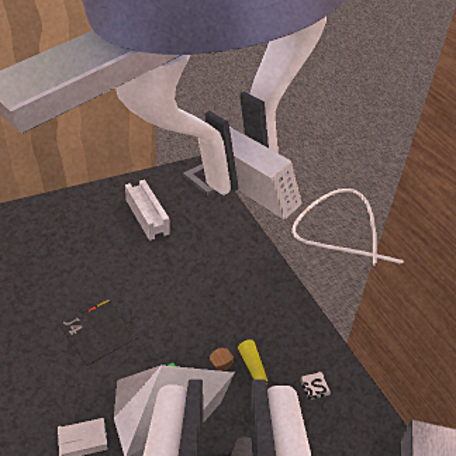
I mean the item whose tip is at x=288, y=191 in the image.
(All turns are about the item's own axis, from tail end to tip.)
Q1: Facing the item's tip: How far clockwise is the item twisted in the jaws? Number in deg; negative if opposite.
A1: -11
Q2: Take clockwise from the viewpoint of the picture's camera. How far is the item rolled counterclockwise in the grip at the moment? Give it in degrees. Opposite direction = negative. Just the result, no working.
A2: 11
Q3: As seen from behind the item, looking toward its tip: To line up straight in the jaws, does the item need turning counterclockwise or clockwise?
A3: counterclockwise
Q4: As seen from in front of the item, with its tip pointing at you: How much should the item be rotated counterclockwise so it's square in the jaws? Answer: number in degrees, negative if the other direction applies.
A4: -11
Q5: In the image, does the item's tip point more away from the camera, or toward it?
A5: toward
